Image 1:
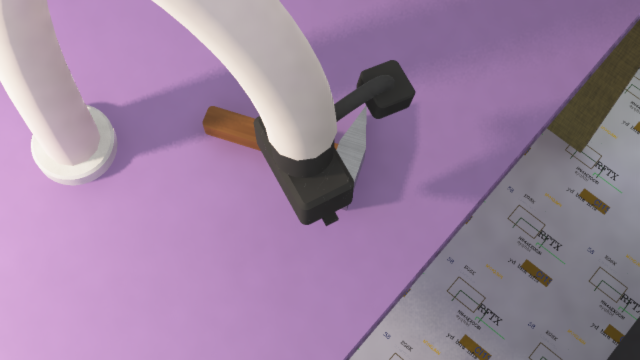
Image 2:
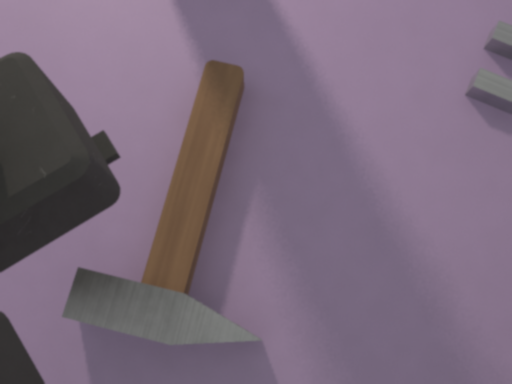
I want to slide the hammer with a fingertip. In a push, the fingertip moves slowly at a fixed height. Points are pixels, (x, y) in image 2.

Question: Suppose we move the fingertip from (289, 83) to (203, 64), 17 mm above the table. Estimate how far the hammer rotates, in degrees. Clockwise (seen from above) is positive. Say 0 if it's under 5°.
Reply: -13
